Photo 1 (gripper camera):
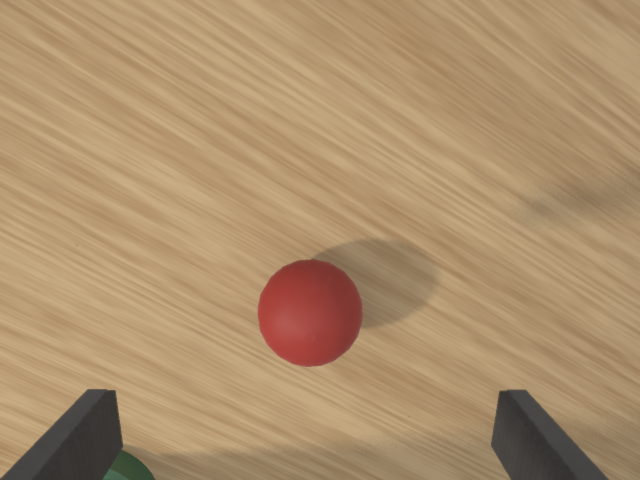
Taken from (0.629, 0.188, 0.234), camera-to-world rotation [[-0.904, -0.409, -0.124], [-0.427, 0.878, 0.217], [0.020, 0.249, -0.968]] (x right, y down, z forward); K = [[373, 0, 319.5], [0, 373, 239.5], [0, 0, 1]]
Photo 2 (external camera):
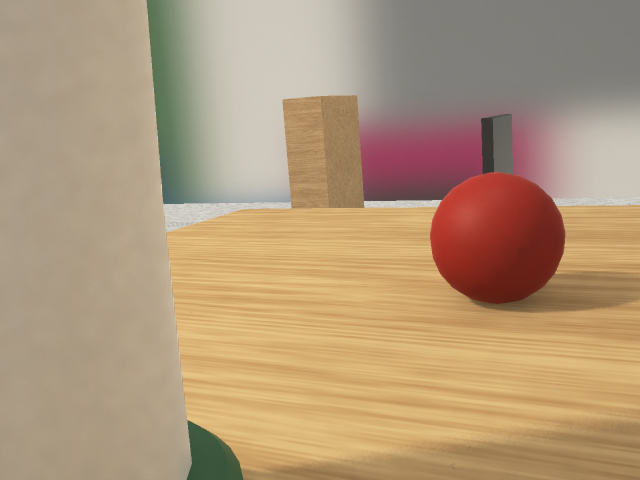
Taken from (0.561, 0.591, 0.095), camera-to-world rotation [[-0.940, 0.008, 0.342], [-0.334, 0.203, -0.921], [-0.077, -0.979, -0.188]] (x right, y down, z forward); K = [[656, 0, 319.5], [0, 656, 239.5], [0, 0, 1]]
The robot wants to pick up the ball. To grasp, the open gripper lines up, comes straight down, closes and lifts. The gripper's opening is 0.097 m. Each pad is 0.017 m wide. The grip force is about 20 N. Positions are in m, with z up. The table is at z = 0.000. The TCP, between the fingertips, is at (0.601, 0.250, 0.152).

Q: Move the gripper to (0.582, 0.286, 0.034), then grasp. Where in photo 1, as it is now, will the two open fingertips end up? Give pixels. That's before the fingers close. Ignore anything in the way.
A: (232, 333) and (396, 334)

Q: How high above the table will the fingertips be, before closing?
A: 0.034 m

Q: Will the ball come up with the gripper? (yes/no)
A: yes
